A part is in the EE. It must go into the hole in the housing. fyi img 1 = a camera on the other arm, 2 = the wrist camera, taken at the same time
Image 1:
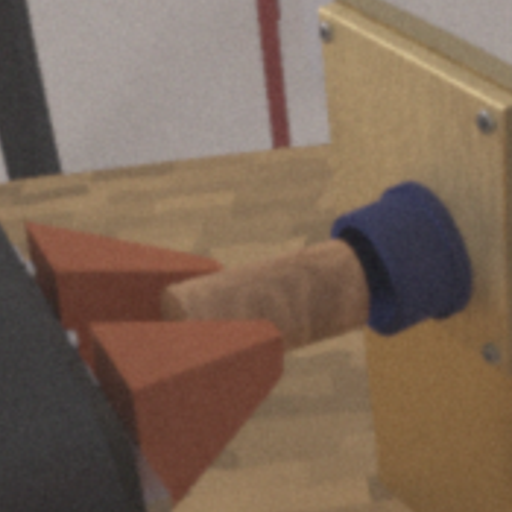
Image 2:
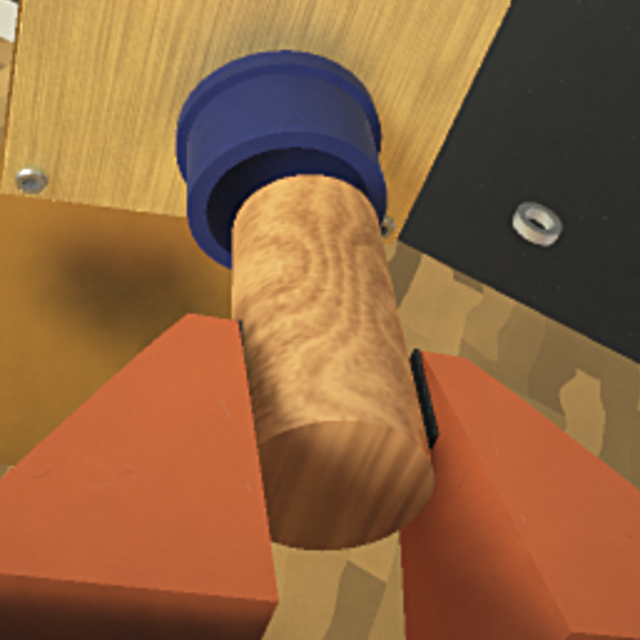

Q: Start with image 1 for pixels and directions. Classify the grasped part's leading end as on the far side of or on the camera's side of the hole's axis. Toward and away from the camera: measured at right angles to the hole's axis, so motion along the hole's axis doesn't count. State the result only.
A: camera's side
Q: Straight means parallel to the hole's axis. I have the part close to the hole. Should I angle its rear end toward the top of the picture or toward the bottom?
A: Bottom
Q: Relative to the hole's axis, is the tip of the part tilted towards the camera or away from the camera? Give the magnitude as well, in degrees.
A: 0 degrees
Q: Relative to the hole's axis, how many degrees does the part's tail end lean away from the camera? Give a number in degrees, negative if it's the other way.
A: 0
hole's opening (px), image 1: (365, 276)
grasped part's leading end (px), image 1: (346, 284)
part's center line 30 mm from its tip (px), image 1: (239, 316)
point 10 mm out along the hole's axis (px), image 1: (332, 290)
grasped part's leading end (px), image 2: (306, 234)
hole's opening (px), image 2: (288, 210)
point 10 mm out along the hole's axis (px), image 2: (294, 253)
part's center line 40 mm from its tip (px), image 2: (328, 443)
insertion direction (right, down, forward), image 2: [-0.10, -0.59, 0.80]
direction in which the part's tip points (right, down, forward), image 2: [-0.05, -0.50, 0.86]
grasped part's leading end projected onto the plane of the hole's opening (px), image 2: (301, 205)
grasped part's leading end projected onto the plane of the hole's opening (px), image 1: (368, 274)
